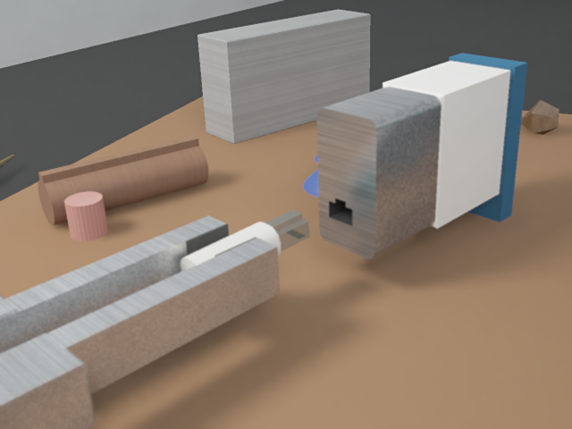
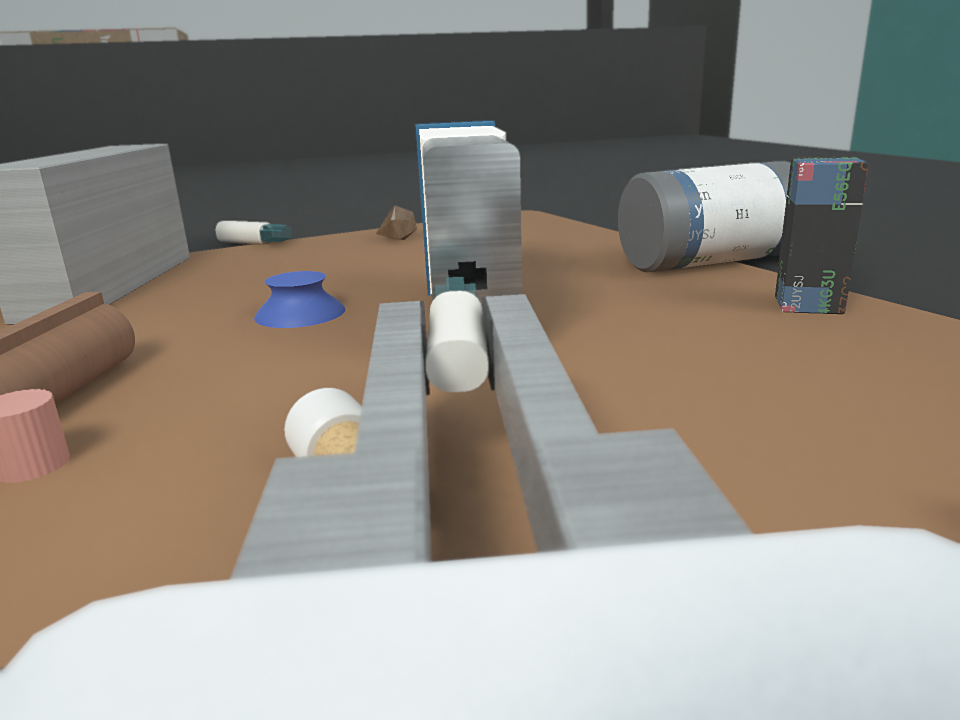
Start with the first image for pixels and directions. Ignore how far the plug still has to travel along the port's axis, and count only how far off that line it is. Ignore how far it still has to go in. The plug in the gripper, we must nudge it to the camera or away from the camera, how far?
To the camera, 4 mm.

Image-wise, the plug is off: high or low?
High

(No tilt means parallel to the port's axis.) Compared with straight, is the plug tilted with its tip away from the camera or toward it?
It's tilted with its tip toward the camera.
